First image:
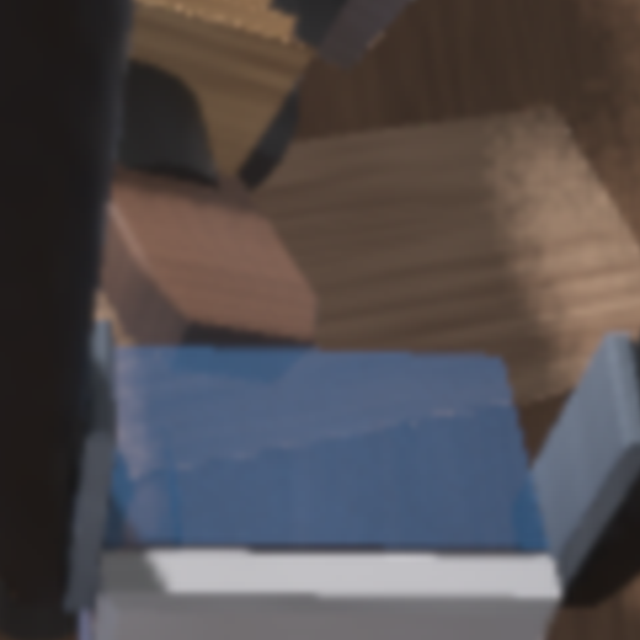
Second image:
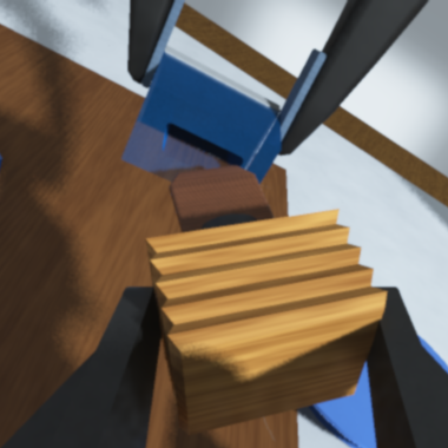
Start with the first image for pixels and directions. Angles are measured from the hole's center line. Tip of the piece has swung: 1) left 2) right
2

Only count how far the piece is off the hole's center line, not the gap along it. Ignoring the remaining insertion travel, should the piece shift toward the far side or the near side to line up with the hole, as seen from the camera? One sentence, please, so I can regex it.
It should shift toward the far side.

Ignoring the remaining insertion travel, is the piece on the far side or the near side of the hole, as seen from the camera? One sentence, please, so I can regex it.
It is on the near side.

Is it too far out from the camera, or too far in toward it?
Too far in toward the camera, 1 mm.

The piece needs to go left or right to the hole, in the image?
Right

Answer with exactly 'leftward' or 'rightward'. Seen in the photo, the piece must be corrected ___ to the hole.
rightward

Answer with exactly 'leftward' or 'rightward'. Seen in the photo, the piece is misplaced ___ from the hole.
leftward

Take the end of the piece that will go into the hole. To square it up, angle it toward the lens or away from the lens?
Toward the lens

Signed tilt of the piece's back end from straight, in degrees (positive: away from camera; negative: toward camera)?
-6.1°
